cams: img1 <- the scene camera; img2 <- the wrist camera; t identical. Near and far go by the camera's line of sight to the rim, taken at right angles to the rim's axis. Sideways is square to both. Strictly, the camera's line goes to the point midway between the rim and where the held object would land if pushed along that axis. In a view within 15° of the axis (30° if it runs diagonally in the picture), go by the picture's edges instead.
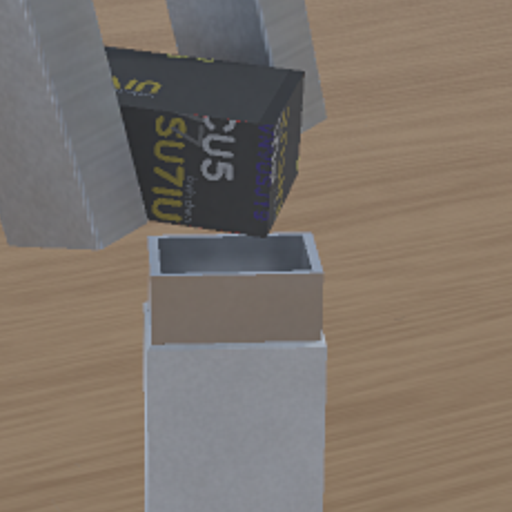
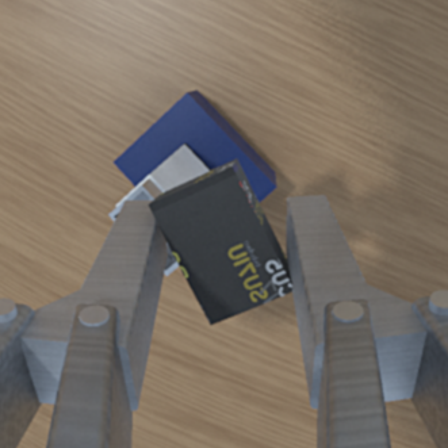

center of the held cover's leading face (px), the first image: (165, 190)
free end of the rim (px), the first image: (233, 253)
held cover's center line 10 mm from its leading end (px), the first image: (168, 113)
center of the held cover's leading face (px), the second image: (227, 232)
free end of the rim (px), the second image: (154, 231)
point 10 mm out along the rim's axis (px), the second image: (146, 242)
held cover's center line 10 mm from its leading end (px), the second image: (223, 244)
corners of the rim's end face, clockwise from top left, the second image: (108, 214), (141, 184), (201, 247), (166, 276)
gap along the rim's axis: 17.6 mm
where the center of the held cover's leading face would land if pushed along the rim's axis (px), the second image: (231, 213)
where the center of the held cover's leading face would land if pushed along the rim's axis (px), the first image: (165, 320)
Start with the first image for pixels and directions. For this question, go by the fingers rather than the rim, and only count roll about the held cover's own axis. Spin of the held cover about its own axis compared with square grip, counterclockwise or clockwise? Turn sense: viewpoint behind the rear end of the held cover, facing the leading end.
counterclockwise
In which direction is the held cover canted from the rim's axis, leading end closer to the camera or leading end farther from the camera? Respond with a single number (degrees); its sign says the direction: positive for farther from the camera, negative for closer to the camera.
0
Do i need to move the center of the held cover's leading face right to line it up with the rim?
yes
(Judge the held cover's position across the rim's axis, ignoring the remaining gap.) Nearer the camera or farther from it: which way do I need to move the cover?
Farther from it.
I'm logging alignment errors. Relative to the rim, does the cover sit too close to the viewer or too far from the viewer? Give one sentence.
It sits too close to the viewer.
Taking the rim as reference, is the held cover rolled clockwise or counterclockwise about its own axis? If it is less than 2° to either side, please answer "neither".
clockwise
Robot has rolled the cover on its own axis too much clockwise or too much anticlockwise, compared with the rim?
clockwise
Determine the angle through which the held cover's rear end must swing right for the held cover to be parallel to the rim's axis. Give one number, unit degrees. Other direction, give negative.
-3
